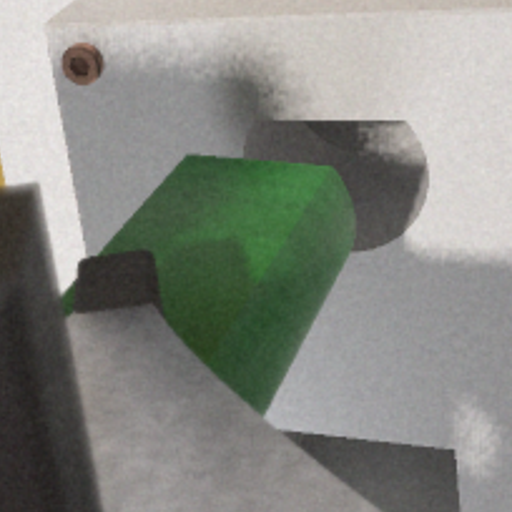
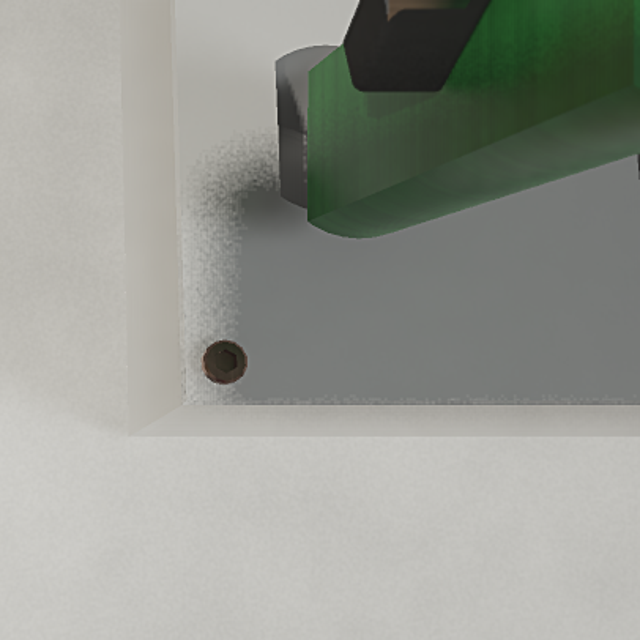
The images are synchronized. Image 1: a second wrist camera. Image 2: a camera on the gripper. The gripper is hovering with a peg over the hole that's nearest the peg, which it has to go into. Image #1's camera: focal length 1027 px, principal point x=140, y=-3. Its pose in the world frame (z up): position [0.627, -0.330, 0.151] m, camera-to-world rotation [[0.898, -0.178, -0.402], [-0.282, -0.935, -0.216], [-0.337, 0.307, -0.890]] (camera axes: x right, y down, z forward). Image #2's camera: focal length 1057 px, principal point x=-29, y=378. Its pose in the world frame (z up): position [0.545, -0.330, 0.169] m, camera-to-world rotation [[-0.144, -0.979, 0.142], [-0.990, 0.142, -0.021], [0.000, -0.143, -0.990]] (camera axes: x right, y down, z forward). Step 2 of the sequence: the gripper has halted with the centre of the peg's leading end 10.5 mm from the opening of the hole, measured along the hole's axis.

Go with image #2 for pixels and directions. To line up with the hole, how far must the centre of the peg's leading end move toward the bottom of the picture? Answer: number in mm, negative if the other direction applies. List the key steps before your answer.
Tip at x=359, y=147, hole at x=329, y=128
Gap along the axis ≈ 10.5 mm
Pushed straight in, it lands at x=330, y=175
Its miss has a component of 47.1 px toward the bottom of the picture
Scale that way ≈ 7.05 px/mm
Offset = 47.1 / 7.05 = 6.7 mm
Final answer: -6.7
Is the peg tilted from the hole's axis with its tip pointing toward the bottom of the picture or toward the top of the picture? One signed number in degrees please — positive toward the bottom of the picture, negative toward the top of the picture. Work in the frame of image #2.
-8
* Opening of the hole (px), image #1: x=333, y=170
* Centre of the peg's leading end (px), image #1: x=264, y=207
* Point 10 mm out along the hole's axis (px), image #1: x=318, y=208
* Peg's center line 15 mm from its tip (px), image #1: x=215, y=277
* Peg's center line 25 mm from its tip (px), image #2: x=458, y=93
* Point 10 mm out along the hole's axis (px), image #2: x=356, y=98
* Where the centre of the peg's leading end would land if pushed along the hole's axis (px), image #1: x=282, y=168
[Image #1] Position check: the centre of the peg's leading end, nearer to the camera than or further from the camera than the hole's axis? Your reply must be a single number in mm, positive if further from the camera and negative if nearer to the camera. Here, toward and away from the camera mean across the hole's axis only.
2.8
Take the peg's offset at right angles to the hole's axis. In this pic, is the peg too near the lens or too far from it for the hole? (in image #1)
Too far
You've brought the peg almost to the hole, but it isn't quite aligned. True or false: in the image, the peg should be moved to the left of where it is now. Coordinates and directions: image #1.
False
